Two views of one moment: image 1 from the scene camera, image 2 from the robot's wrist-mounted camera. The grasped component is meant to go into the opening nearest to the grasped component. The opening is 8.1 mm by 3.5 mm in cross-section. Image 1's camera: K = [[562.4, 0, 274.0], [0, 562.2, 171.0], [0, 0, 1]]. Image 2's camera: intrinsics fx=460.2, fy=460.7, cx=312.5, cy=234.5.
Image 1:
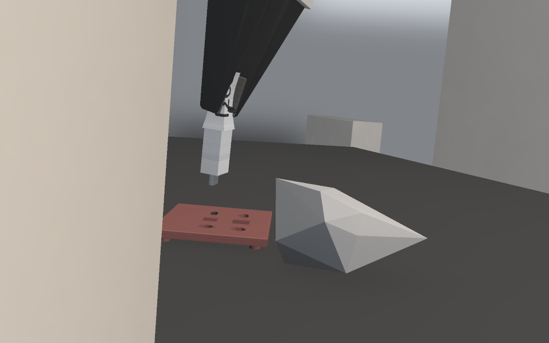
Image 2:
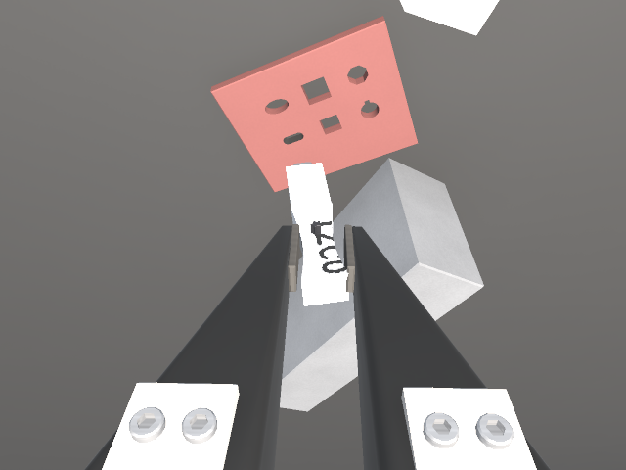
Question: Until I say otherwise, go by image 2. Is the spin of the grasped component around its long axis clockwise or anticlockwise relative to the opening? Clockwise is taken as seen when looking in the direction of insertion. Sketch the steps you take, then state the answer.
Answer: Across its leading end, its midline runs from (293, 166) to (312, 164)
Matched to the opening, that would run from (293, 168) to (311, 161)
So it's rolled about 19° clockwise
Final answer: Clockwise
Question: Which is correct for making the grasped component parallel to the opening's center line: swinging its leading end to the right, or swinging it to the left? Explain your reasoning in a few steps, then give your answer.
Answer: Leading end at (302, 165)
50 mm back along its center line: (322, 271)
If it were straight, that would be at (312, 278)
The difference has a component of 9.8 px to the right
At about 3.53 px/mm, that's 9.8 / 3.53 = 2.8 mm
Its back end leans asin(2.8 / 50) = 3° that way, so its leading end points to the left
Final answer: Right
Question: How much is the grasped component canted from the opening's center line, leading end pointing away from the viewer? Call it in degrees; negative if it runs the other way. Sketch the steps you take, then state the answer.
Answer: If it were straight, the grasped component would be seen about 40° from end-on
It's seen about 37° from end-on
Its back end leans 40 - 37 = 3° toward the viewer, so its leading end points away from the viewer
Final answer: 3
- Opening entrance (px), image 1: (214, 213)
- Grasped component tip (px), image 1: (213, 184)
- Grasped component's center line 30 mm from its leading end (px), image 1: (218, 125)
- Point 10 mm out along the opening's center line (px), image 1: (215, 194)
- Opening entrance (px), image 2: (293, 138)
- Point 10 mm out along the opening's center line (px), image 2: (294, 155)
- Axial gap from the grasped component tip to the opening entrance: 15.5 mm
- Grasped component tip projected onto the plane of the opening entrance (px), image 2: (300, 138)
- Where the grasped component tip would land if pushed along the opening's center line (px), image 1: (211, 214)
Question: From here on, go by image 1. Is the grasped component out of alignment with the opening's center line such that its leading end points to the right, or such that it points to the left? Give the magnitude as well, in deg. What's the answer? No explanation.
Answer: Left, 2 degrees
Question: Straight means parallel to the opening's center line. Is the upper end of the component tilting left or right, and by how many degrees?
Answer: Right, 2 degrees
